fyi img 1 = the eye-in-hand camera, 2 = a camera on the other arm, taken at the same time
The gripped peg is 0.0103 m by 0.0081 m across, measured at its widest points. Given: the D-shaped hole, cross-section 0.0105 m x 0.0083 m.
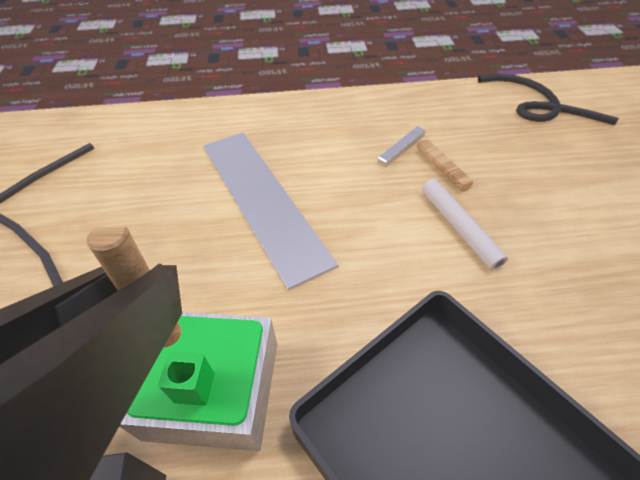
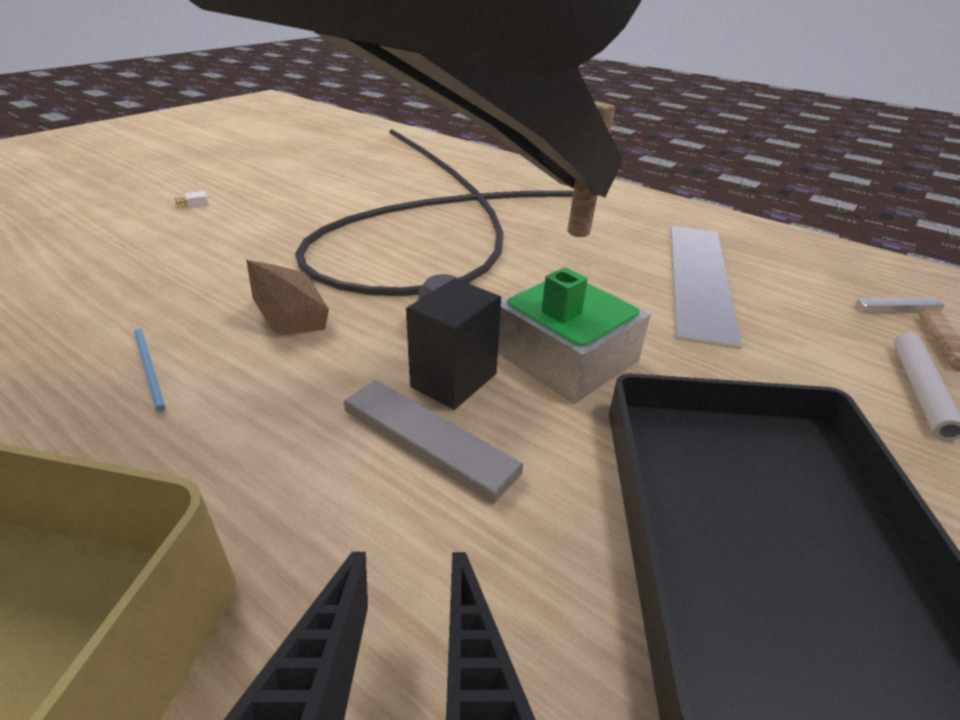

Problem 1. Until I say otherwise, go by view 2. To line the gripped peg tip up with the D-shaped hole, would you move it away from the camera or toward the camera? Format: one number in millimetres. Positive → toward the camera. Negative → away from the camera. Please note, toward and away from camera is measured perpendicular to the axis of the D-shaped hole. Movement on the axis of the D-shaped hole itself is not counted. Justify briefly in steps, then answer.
View 2: bottom at (578, 233), D-shaped hole at (566, 277)
View 1: bottom at (167, 335), D-shaped hole at (181, 369)
Let g be the gap along the axis, d the offset away from view 2's camera, and s the offset to the right in view 2
s ≈ 2.3 mm
In view 2 it looks 19.5 mm out along the axis: 0.88 g + 0.47 d = 19.5
In view 1 it looks 12.6 mm out along the axis: 0.48 g + 0.86 d - 0.18 s = 12.6
Solving: g = 20.1 mm, d = 3.9 mm
Final answer: 3.9
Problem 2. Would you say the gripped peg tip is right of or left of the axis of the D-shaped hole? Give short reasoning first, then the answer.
Bottom at (578, 233), D-shaped hole at (566, 277)
Gap along the axis ≈ 19.9 mm
Pushed straight in, it lands at (572, 273)
Its miss has a component of 5.1 px right
Scale that way ≈ 2.2 px/mm
Offset = 5.1 / 2.2 = 2.3 mm
Final answer: right
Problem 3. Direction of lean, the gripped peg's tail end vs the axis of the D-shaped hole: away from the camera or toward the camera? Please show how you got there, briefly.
If it were straight, the gripped peg would be seen about 66° from end-on
It's seen about 69° from end-on
Its tail end leans 69 - 66 = 3° away from the camera, so its bottom points toward the camera
Final answer: away
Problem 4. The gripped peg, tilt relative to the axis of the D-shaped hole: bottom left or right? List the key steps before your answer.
Bottom at (578, 233)
50 mm back along its center line: (600, 112)
If it were straight, that would be at (596, 112)
The difference has a component of 4.0 px right
At about 2.61 px/mm, that's 4.0 / 2.61 = 1.5 mm
Its tail end leans asin(1.5 / 50) = 2° that way, so its bottom points left
Final answer: left
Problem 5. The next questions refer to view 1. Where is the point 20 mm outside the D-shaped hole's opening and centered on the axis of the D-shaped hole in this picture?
(164, 347)
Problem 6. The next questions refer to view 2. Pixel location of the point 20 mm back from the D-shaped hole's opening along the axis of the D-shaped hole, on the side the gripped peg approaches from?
(572, 236)
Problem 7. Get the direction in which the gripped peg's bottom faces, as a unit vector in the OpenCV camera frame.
[-0.07, 0.81, 0.58]
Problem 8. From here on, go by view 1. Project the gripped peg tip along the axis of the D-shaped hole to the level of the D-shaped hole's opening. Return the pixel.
(183, 358)
